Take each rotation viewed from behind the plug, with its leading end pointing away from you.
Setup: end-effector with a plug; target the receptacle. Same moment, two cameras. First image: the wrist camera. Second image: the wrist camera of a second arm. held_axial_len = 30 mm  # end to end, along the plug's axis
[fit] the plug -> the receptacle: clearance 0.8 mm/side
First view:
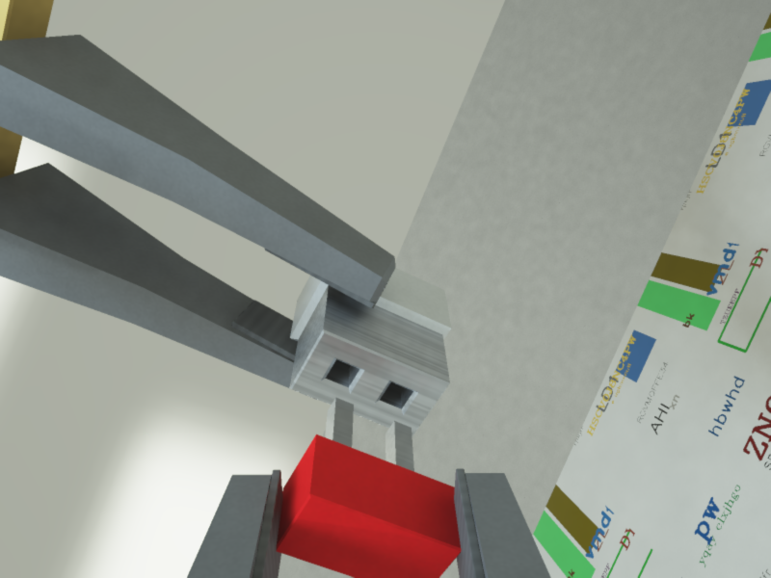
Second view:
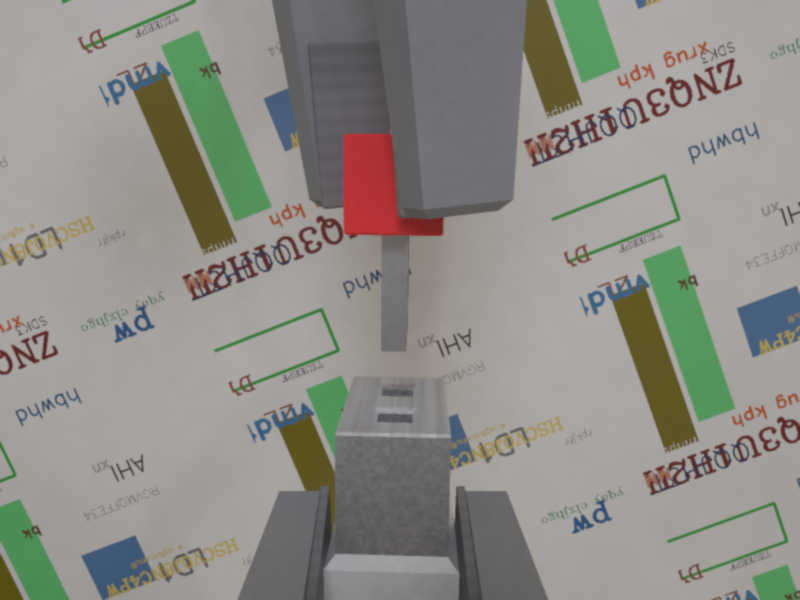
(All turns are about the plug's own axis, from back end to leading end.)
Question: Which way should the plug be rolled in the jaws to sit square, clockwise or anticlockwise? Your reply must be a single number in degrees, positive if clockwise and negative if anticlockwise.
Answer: -27
